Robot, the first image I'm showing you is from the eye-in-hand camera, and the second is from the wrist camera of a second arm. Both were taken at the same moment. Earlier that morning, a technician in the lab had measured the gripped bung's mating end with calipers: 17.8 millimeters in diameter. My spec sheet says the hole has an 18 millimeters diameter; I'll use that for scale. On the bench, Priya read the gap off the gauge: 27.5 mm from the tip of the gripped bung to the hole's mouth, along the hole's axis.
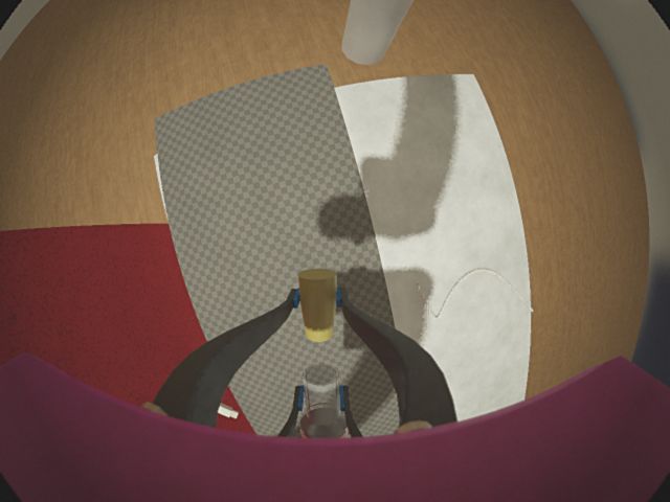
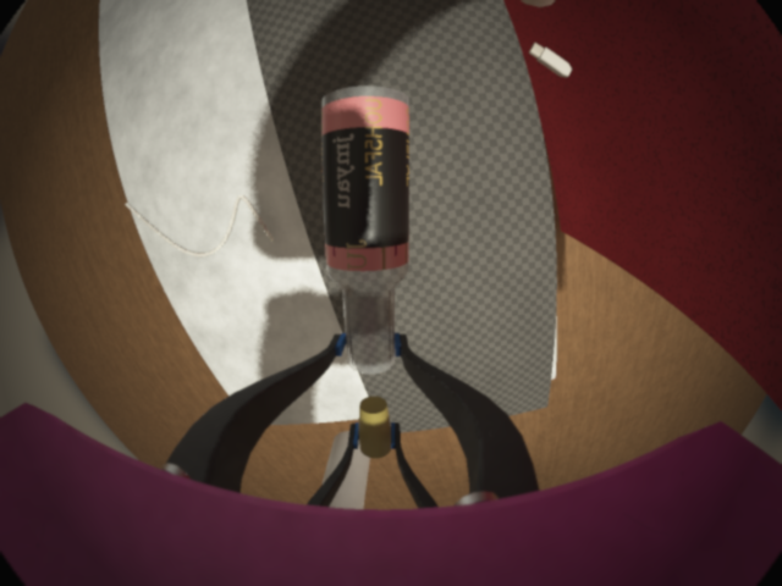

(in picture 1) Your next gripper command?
It's lined up and straight, so push it straight in.
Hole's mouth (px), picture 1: (321, 373)
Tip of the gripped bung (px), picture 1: (319, 334)
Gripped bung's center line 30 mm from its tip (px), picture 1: (317, 281)
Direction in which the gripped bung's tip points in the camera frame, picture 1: [0.01, 0.98, 0.20]
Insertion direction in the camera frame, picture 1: [0.01, 0.98, 0.20]
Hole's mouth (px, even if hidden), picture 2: (371, 361)
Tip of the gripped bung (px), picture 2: (373, 404)
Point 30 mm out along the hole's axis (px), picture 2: (373, 408)
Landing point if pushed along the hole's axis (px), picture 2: (371, 361)
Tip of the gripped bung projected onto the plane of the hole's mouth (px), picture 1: (321, 373)

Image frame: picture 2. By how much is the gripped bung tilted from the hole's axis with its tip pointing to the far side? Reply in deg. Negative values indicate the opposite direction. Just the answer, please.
0.2
